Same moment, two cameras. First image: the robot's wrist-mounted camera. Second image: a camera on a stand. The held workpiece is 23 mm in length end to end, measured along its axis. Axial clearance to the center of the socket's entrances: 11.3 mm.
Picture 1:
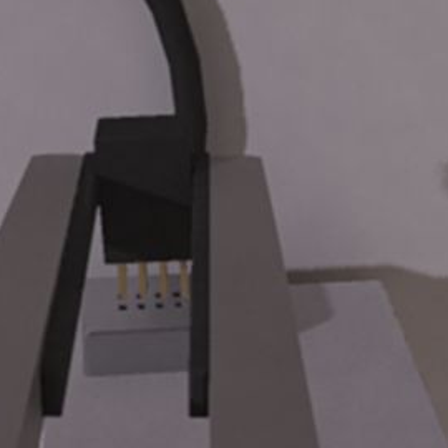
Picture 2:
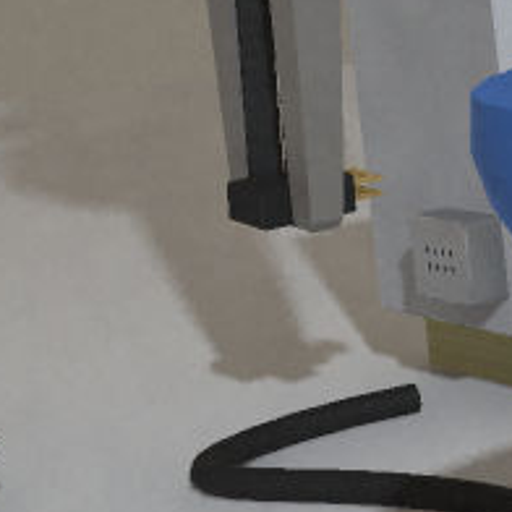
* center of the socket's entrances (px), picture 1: (150, 300)
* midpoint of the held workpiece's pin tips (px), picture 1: (154, 291)
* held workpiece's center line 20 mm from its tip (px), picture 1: (143, 147)
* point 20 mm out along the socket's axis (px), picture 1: (149, 171)
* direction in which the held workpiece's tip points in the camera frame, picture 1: [0.05, 0.94, 0.33]
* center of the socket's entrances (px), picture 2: (439, 260)
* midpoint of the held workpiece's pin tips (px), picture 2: (368, 181)
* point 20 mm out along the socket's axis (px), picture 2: (331, 284)
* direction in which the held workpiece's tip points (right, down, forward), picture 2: [0.80, -0.12, 0.58]
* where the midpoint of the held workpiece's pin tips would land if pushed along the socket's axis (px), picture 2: (429, 169)
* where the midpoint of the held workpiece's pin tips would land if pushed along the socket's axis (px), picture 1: (155, 368)

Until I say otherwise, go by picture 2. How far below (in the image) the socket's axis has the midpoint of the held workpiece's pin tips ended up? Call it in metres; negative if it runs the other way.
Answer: -0.015

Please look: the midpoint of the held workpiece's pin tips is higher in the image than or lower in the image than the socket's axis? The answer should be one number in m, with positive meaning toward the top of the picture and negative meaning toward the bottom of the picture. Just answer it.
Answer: +0.015

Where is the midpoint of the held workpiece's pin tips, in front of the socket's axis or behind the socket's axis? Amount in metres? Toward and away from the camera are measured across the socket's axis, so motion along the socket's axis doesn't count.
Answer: in front, 0.003 m

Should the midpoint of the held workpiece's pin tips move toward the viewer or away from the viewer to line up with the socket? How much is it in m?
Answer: away, 0.003 m

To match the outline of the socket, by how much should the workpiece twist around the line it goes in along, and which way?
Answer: Anticlockwise, 6°.

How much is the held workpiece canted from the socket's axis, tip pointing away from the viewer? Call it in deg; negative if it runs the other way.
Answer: +3

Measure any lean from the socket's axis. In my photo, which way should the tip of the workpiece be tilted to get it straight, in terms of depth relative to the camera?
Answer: Toward the camera

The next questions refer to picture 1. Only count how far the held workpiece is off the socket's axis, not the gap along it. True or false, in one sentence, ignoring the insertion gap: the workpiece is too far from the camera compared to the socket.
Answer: False, it is not too far from the camera.

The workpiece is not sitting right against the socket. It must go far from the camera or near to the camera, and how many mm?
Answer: Far from the camera, by 15 mm.
